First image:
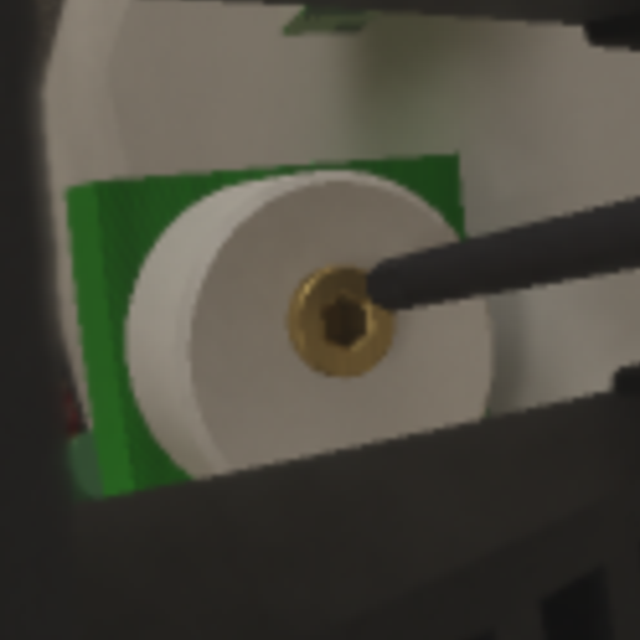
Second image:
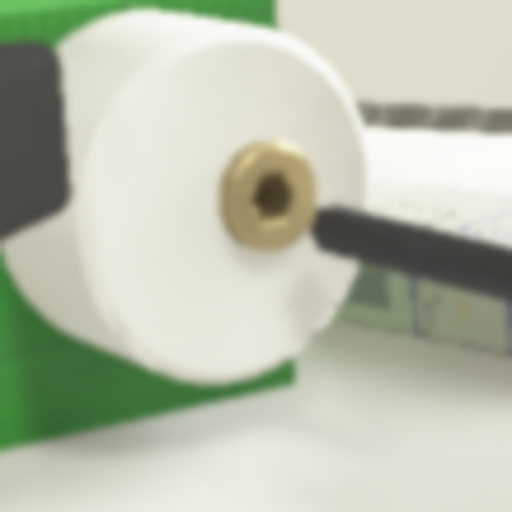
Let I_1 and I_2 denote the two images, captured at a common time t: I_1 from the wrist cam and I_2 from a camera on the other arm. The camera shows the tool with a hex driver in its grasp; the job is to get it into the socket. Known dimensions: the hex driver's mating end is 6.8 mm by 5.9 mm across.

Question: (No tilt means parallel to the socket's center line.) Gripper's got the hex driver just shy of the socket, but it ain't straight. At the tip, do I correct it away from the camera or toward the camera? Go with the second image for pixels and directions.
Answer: Away
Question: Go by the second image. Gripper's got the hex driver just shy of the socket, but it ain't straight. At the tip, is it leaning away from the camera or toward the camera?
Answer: Toward
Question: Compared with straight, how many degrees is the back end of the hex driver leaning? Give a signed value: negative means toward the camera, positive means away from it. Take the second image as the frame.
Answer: +6°
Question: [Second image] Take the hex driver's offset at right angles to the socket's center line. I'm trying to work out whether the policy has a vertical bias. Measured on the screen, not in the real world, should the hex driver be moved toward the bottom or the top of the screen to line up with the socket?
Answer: Top
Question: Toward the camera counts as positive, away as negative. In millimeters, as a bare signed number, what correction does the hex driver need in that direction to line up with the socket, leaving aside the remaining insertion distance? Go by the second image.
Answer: 5
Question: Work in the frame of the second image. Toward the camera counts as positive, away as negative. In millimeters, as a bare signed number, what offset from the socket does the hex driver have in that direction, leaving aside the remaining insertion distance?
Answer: -5
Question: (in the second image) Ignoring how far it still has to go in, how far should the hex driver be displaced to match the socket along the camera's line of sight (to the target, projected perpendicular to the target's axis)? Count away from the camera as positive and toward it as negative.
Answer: -5 mm
